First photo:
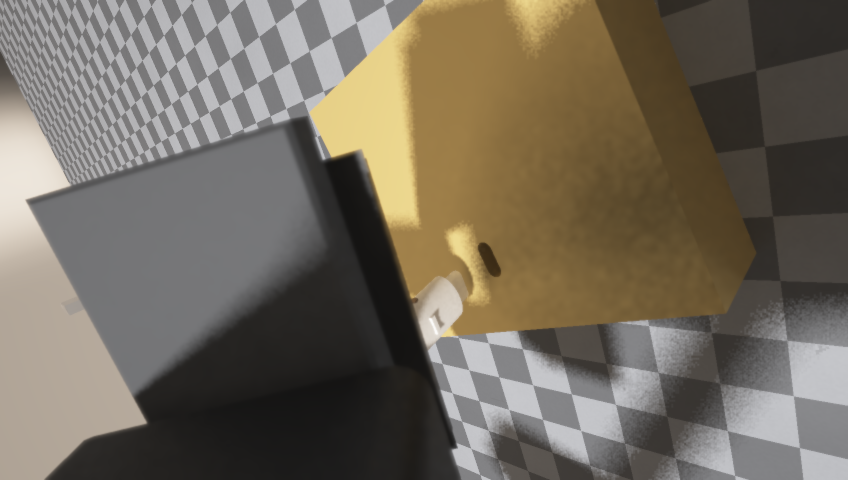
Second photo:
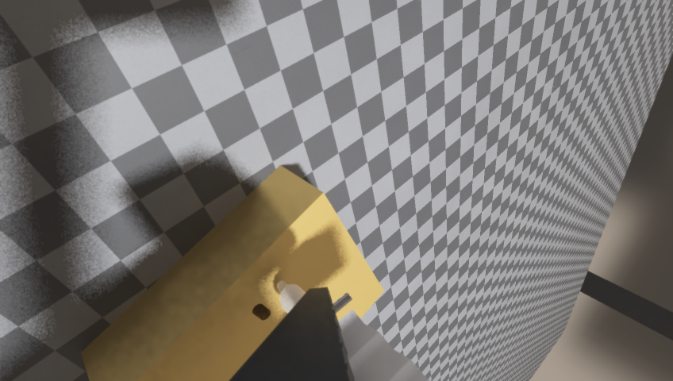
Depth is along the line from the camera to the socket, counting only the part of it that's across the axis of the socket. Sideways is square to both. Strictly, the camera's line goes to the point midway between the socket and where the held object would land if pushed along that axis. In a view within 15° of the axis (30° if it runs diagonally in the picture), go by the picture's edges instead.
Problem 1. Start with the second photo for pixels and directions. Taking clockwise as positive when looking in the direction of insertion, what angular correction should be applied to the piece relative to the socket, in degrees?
-14°
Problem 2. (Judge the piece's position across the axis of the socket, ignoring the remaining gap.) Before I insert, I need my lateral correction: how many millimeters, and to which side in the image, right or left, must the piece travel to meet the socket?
9.1 mm, left
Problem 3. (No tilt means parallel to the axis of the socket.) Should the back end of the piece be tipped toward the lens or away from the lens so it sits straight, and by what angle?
Away from the lens, 7°
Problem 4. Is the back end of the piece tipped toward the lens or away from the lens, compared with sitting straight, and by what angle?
Toward the lens, 7°
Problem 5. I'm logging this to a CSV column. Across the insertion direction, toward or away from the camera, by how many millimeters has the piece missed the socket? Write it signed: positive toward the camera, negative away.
4.0
